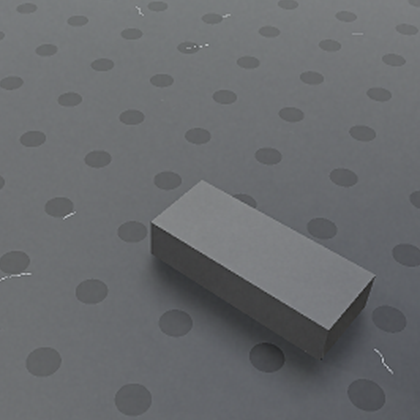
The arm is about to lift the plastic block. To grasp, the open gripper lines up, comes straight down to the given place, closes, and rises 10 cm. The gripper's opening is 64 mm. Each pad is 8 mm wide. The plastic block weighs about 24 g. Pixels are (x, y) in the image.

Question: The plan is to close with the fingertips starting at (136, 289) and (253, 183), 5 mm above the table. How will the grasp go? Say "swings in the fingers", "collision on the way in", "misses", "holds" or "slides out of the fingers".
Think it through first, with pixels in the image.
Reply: Way in: clear.
The fingers overlap it by 10 mm from their tips.
Width at the pads: 26 mm
Once gripped, the pads press on it head-on.
Weight: about 24 g
Center of mass: (256, 263), 23 mm horizontally from the middle of where it's gripped
The pads can hold that.
Answer: holds
